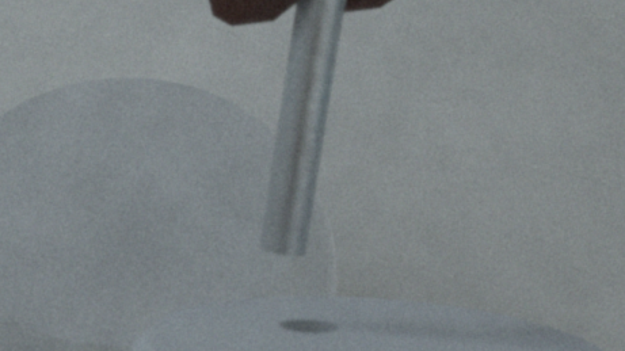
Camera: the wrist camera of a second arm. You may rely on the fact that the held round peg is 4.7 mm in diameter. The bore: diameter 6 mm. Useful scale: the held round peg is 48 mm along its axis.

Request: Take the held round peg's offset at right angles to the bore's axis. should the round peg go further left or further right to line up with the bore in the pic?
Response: further right

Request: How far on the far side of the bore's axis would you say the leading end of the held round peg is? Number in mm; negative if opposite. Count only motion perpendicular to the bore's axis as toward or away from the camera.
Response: 1.5

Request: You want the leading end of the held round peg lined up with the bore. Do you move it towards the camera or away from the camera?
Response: towards

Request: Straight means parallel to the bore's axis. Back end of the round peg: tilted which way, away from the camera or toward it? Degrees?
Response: Toward the camera, 4°

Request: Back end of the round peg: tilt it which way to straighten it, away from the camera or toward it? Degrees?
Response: Away from the camera, 4°

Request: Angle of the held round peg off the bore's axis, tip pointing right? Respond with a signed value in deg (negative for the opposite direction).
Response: -8

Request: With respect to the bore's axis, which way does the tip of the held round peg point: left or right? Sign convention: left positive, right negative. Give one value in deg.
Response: 8

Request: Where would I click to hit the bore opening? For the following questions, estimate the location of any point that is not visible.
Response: x=308, y=326

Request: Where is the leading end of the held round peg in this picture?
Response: x=282, y=249

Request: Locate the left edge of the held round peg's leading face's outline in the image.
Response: x=259, y=246

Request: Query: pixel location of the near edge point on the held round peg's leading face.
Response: x=281, y=255

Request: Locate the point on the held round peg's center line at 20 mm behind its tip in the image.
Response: x=312, y=59

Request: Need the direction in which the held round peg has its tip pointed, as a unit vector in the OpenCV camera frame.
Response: [-0.11, 0.98, 0.16]

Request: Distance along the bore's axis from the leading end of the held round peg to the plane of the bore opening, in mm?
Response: 7.6 mm

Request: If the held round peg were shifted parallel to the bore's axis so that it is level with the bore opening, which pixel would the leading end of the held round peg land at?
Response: x=281, y=321
